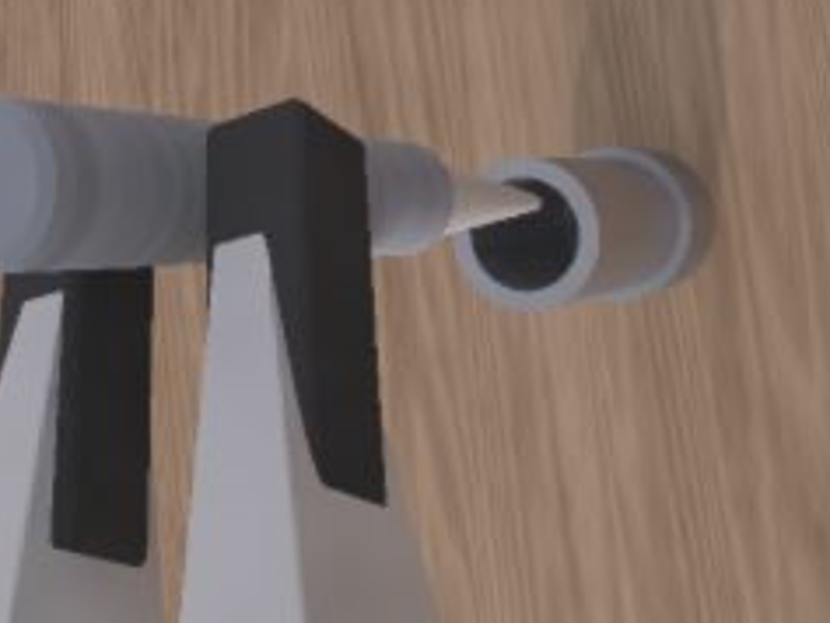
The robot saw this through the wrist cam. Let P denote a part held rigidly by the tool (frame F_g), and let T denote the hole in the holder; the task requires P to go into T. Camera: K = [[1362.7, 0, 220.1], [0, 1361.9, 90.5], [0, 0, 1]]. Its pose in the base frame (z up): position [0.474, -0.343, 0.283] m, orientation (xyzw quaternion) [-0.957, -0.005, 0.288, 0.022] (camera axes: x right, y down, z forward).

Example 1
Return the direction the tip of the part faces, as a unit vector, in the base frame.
[0.00, -0.04, -1.00]
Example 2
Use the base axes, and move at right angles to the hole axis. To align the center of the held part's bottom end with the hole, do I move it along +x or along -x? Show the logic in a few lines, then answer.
Move down in the image ≈ 4.6 mm, along [0.14, -0.99, 0.00]
Move farther from the camera ≈ 5.4 mm, along [-0.99, -0.14, 0.00]
x: 4.6 × 0.14 + 5.4 × -0.99 = -4.7 mm
Answer: -x
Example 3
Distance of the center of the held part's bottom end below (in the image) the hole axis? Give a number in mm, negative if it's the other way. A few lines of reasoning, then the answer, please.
Tip at [533, 202], hole at [523, 234]
Gap along the axis ≈ 8.6 mm
Pushed straight in, it lands at [553, 201]
Its miss has a component of 30.0 px up in the image
Scale that way ≈ 6.52 px/mm
Offset = 30.0 / 6.52 = 4.6 mm
Answer: -4.6
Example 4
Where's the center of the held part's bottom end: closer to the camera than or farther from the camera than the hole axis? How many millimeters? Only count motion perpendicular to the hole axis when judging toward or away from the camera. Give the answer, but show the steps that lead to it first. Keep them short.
Tip at [533, 202], hole at [523, 234]
Gap along the axis ≈ 8.6 mm
Pushed straight in, it lands at [553, 201]
Its miss has a component of 33.7 px closer to the camera
Scale that way ≈ 6.22 px/mm
Offset = 33.7 / 6.22 = 5.4 mm
Answer: 5.4 mm closer
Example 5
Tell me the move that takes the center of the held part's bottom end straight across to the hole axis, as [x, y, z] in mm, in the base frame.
[-4.8, -5.3, 0.0]
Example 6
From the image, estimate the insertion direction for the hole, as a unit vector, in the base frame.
[0.00, 0.00, -1.00]
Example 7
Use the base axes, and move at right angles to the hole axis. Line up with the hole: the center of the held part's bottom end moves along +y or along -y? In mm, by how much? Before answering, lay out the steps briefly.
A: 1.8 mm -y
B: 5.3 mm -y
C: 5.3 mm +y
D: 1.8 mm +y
Move down in the image ≈ 4.6 mm, along [0.14, -0.99, 0.00]
Move farther from the camera ≈ 5.4 mm, along [-0.99, -0.14, 0.00]
y: 4.6 × -0.99 + 5.4 × -0.14 = -5.3 mm
Answer: B
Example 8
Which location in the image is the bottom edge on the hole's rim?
[530, 291]
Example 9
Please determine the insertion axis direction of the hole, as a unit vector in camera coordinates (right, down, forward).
[0.55, 0.04, 0.83]
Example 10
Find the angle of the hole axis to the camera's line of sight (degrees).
21
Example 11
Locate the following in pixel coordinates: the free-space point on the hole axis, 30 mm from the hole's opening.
[443, 243]
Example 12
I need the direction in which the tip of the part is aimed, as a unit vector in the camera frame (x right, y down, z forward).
[0.55, 0.08, 0.83]
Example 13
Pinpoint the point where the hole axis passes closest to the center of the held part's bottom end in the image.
[502, 236]
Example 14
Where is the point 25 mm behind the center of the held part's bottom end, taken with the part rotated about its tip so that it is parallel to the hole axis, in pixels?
[465, 206]
